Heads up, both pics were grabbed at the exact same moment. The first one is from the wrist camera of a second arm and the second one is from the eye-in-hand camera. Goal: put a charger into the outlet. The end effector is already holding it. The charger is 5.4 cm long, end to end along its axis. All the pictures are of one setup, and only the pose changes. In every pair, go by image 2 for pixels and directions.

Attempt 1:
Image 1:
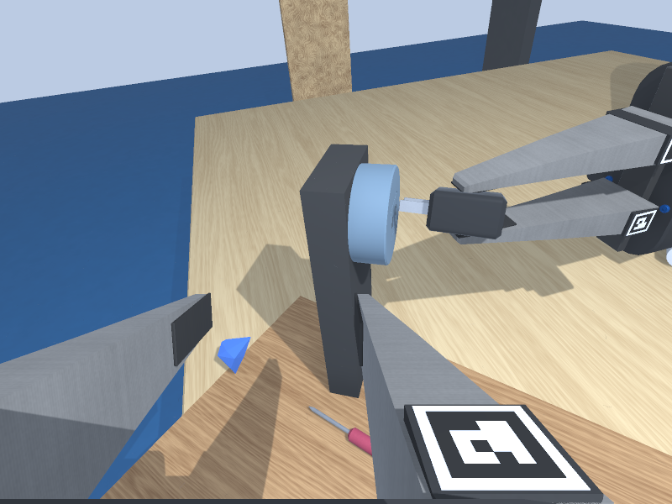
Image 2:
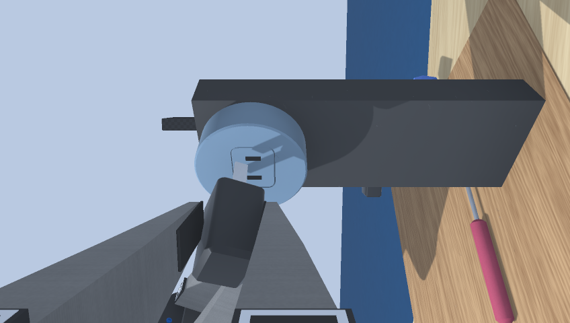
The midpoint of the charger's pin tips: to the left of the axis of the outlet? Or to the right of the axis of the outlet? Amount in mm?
8 mm left
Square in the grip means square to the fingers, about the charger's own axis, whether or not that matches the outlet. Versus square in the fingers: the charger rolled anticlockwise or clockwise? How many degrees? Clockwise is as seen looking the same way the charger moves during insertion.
23 degrees clockwise
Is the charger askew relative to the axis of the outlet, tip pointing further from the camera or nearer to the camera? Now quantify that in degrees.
5 degrees nearer
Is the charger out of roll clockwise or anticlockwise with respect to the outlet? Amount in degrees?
23 degrees clockwise
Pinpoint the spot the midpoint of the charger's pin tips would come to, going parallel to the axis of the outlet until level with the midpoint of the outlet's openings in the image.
[238, 166]

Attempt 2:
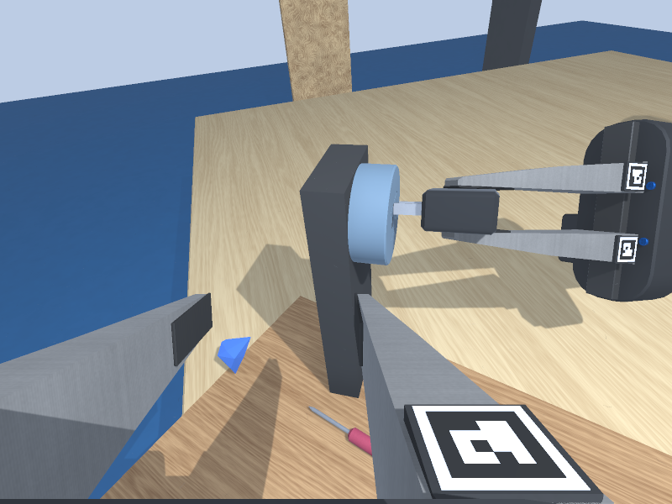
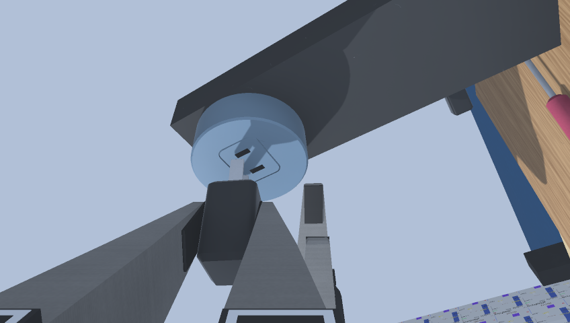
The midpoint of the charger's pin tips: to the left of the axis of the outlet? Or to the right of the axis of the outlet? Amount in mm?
5 mm left
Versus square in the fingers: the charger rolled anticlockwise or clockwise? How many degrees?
5 degrees anticlockwise
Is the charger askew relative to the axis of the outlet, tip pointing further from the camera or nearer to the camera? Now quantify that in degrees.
7 degrees nearer
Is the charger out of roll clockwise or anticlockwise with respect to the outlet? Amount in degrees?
25 degrees clockwise
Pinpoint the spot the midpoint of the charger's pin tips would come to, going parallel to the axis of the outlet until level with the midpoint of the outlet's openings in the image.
[240, 166]

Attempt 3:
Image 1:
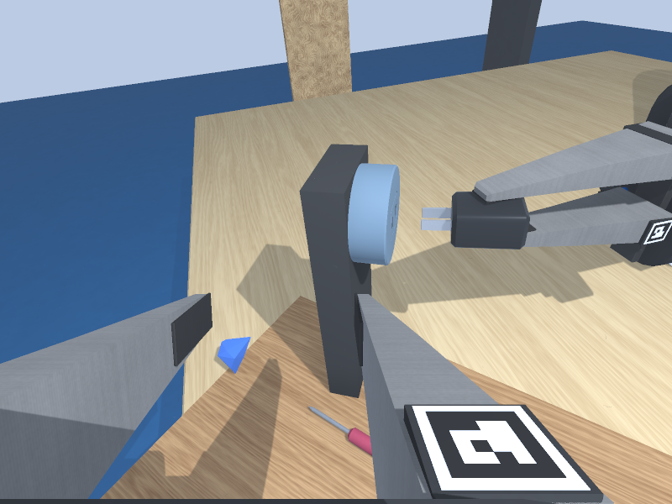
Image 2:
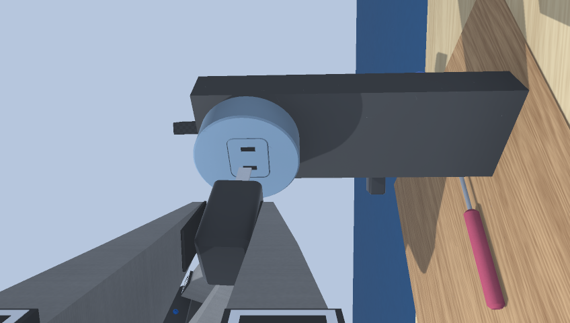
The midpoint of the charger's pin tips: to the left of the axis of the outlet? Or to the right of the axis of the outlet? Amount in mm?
0 mm
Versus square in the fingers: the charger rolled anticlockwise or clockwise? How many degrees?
2 degrees anticlockwise
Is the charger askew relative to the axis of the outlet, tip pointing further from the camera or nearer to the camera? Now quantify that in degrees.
1 degree further
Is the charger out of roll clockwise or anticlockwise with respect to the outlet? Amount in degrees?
0 degrees
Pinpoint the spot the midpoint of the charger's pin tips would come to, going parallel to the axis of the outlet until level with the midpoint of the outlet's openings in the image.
[249, 158]
